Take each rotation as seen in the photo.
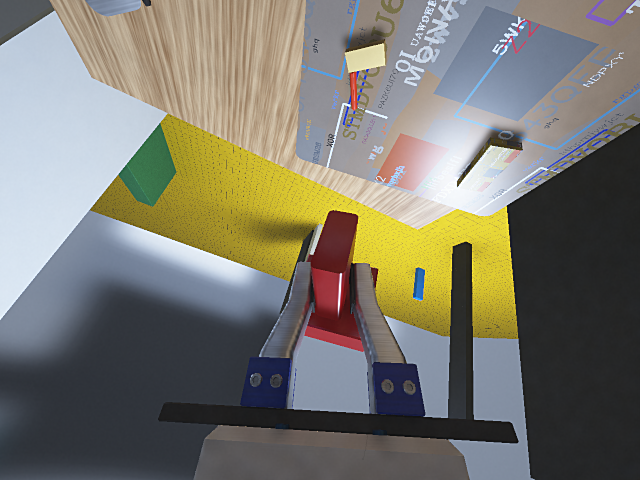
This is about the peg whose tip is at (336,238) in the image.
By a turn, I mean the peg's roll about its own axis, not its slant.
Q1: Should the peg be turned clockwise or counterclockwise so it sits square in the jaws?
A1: Counterclockwise

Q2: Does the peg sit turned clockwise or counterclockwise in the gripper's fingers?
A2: Clockwise

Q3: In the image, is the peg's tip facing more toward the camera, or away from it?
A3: Toward
